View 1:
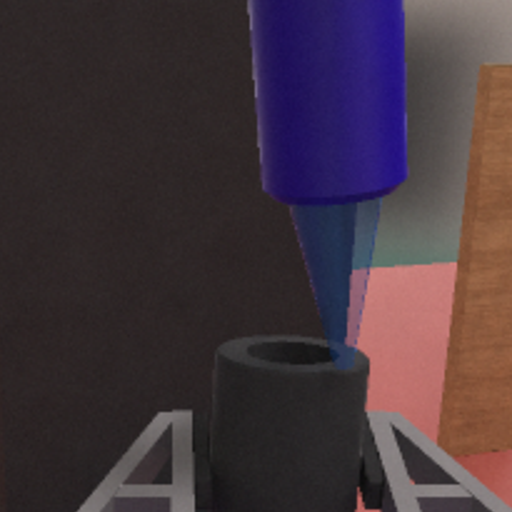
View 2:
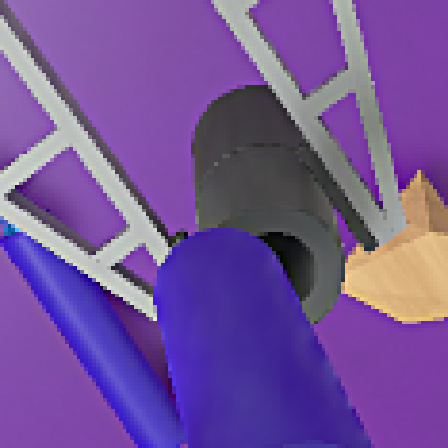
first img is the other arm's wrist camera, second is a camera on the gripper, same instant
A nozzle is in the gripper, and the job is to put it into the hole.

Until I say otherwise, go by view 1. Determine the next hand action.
Swing the nozzle's back end 7 degrees right and 6 degrees away from the camera, pivoting on its tip. Move the nozzle 0.0053 m left and 0.0065 m away from the camera. Then slide it straight in.
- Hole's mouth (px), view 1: (292, 352)
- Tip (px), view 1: (343, 366)
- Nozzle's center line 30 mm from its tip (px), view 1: (327, 50)
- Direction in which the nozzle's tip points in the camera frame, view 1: [0.10, 0.91, 0.41]
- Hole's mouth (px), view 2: (272, 273)
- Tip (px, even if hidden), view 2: (203, 249)
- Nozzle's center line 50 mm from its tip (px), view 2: (255, 391)
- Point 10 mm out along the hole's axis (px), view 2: (277, 311)
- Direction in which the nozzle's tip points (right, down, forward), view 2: [-0.04, -0.41, 0.91]
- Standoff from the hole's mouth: 0.0005 m
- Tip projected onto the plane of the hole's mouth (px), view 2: (203, 248)
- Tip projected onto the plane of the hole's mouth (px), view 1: (343, 371)
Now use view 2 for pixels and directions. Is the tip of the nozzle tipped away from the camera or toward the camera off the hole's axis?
Away
